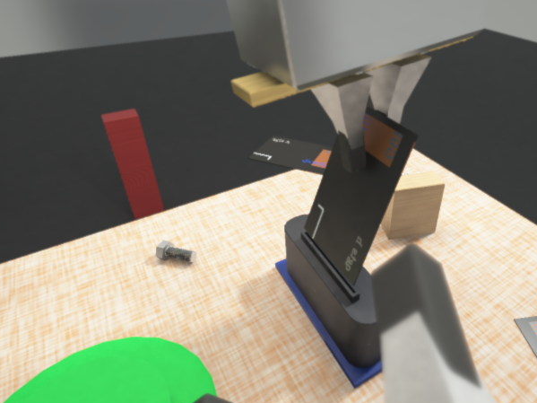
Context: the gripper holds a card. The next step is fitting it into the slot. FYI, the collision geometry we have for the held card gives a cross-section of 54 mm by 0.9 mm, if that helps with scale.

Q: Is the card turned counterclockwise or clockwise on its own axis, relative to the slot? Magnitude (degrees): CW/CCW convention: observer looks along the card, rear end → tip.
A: 0.0°
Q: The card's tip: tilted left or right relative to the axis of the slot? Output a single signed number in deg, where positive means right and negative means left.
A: -18.0
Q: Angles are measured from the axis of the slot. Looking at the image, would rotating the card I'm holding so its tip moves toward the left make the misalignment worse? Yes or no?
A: Yes
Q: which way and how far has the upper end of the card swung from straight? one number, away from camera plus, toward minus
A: +12.8°
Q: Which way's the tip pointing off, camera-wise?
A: Toward the camera.
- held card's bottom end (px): (326, 254)
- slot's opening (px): (327, 259)
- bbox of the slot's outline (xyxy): [304, 232, 355, 292]
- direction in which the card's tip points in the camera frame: [-0.33, 0.89, 0.31]
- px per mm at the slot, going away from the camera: 1.3
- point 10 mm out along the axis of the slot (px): (328, 246)
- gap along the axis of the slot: 0.003 m
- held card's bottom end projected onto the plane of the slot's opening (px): (326, 258)
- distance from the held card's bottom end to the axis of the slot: 0.001 m
